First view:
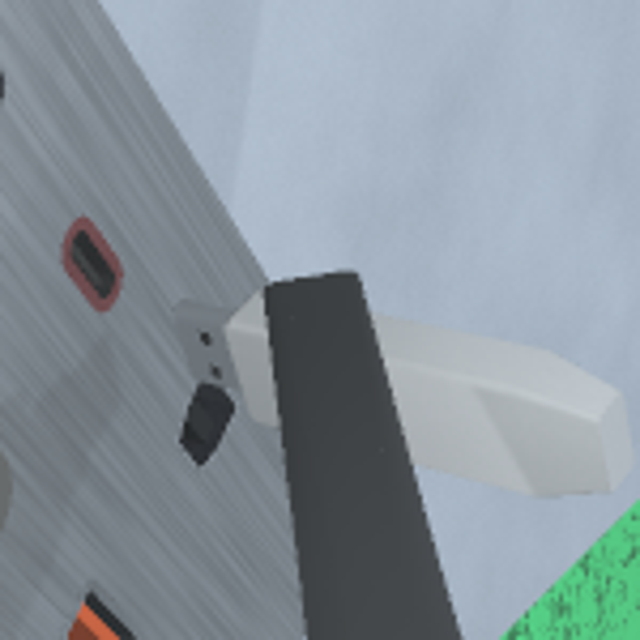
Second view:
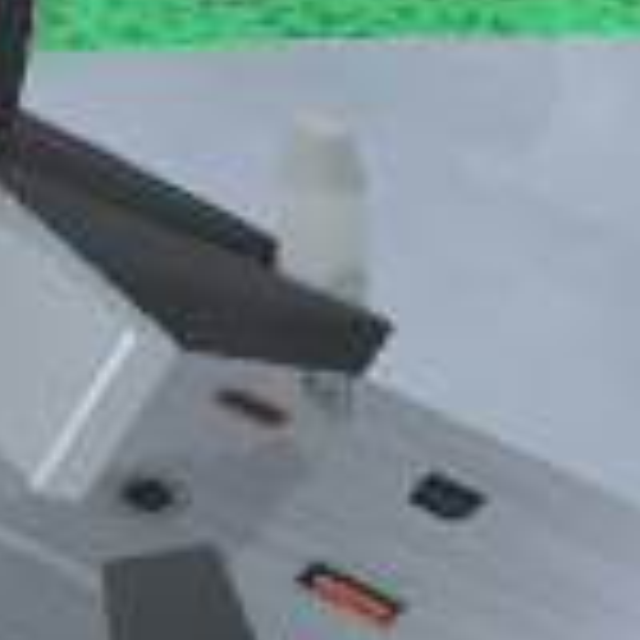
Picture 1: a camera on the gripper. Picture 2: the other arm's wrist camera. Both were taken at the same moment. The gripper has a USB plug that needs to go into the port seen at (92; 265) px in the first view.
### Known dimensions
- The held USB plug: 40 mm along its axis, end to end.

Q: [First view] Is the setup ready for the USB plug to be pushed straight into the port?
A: Not yet. Swing the USB plug's back end 7.5° away from the camera, pivoting on its tip. Twist it 21.1° counterclockwise, as seen from its back end. Shift the USB plug 4.4 mm up in the image and 9.5 mm toward the camera. Then push it straight in.
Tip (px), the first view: [188, 339]
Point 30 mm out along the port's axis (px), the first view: [421, 335]
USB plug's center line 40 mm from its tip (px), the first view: [615, 441]
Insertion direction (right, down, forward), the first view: [-0.81, -0.21, 0.55]
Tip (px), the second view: [326, 407]
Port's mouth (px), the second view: [250, 407]
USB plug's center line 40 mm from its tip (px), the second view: [319, 122]
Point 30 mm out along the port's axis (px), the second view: [274, 206]
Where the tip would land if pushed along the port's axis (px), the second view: [321, 440]
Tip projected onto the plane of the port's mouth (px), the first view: [137, 327]

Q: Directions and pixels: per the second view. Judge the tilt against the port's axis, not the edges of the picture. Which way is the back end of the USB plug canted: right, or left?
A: It's canted left.

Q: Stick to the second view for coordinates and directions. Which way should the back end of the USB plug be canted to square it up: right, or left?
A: It should be canted right.
